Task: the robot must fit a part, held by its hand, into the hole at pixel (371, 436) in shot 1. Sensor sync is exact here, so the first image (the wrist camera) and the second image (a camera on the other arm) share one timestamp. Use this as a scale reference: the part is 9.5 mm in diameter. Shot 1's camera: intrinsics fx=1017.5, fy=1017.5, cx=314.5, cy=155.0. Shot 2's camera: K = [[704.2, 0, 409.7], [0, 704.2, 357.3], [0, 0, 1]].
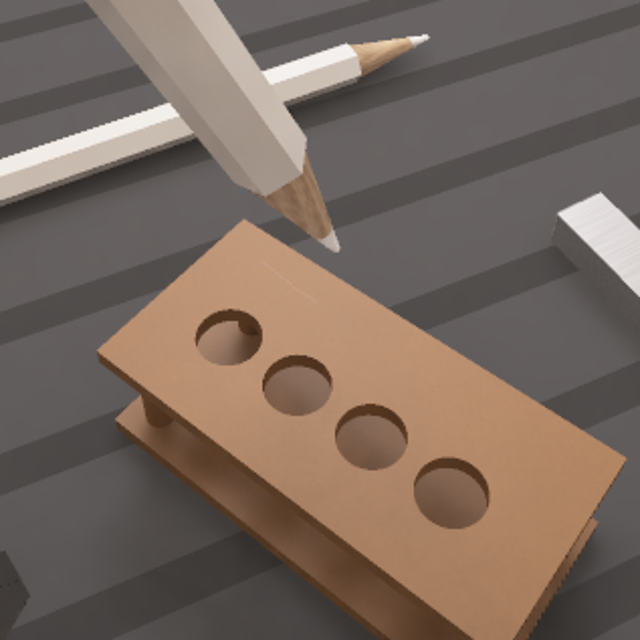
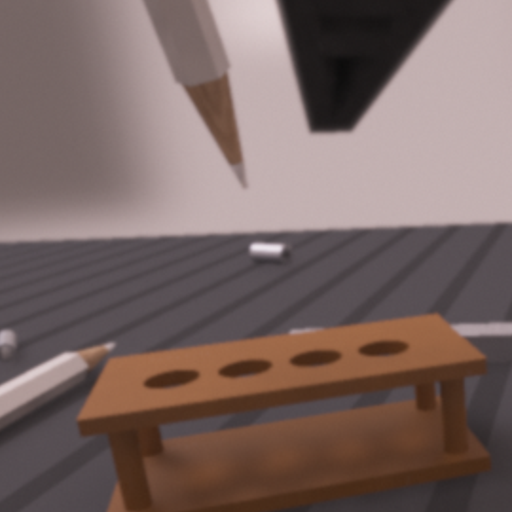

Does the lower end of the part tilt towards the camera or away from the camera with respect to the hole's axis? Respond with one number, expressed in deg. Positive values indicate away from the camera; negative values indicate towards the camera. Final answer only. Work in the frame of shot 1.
+11

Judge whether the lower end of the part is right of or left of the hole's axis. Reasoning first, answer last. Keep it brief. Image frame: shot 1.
Lower end at (336, 249), hole at (371, 436)
Gap along the axis ≈ 34.2 mm
Pushed straight in, it lands at (332, 393)
Its miss has a component of 40.8 px left
Scale that way ≈ 6.74 px/mm
Offset = 40.8 / 6.74 = 6.1 mm
Answer: left

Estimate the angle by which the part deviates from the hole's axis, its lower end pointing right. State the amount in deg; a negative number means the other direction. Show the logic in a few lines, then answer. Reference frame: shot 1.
Lower end at (336, 249)
30 mm back along its center line: (235, 114)
If it were straight, that would be at (340, 69)
The difference has a component of 101.4 px left
At about 9.46 px/mm, that's 101.4 / 9.46 = 10.7 mm
Its upper end leans asin(10.7 / 30) = 21° that way, so its lower end points right
Answer: +21

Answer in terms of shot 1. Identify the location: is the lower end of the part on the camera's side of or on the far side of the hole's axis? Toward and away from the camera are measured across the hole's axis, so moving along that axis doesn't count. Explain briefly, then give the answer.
Shot 1: lower end at (336, 249), hole at (371, 436)
Shot 2: lower end at (245, 187), hole at (315, 358)
Let g be the gap along the axis, d the offset away from shot 1's camera, and s the offset to the right in shot 1
s ≈ -6.1 mm
In shot 1 it looks 22.4 mm out along the axis: 0.49 g + 0.87 d + 0.03 s = 22.4
In shot 2 it looks 32.9 mm out along the axis: 0.95 g + 0.24 d + 0.19 s = 32.9
Solving: g = 34.2 mm, d = 6.7 mm
Answer: far side
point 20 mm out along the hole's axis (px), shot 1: (377, 359)
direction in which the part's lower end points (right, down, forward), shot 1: [0.37, 0.54, 0.76]
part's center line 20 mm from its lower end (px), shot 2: (205, 80)
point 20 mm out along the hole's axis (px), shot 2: (303, 259)
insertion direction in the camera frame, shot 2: [0.07, 0.94, 0.32]
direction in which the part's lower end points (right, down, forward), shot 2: [0.18, 0.74, 0.65]
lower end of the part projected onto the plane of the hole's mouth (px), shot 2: (271, 361)
